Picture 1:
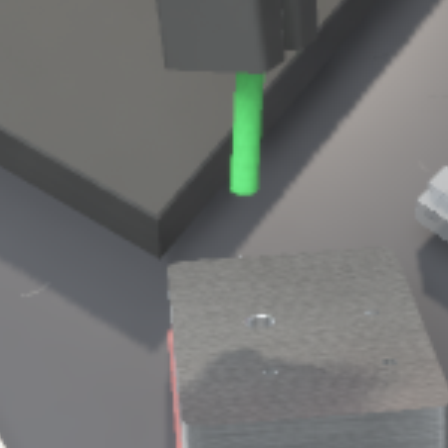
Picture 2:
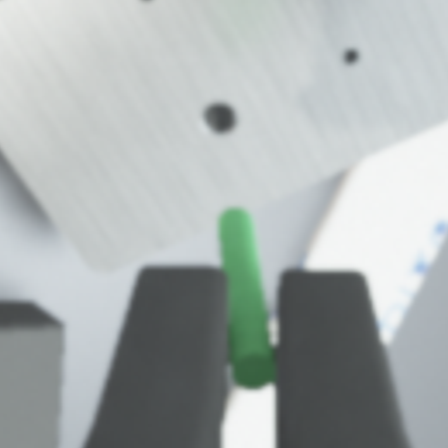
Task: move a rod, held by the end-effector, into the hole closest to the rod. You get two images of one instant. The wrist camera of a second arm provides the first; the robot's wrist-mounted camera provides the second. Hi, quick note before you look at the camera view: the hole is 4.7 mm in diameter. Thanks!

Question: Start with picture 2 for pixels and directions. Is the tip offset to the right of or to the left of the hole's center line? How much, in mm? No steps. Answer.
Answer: right, 2 mm
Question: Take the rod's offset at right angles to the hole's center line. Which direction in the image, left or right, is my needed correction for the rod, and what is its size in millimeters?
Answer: Left, 2 mm
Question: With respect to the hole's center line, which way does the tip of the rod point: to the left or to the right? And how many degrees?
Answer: left, 3°
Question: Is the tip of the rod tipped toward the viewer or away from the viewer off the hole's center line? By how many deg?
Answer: away, 7°
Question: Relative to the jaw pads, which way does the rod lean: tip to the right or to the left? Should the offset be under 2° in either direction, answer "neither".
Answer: left
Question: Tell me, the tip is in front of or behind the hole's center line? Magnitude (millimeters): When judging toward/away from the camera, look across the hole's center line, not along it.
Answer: behind, 1 mm
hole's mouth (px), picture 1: (259, 321)
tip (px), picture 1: (244, 188)
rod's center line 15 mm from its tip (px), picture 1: (248, 105)
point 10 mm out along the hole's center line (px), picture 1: (257, 267)
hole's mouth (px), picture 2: (219, 119)
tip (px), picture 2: (234, 223)
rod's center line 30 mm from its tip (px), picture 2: (252, 355)
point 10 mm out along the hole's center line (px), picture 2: (218, 156)
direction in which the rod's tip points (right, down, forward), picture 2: [-0.06, -0.56, 0.83]
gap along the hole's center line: 25 mm
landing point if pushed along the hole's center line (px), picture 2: (236, 123)
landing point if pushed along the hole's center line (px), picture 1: (250, 326)
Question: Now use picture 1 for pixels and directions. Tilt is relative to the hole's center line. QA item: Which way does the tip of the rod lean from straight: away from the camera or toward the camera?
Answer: The tip leans 6° away from the camera.
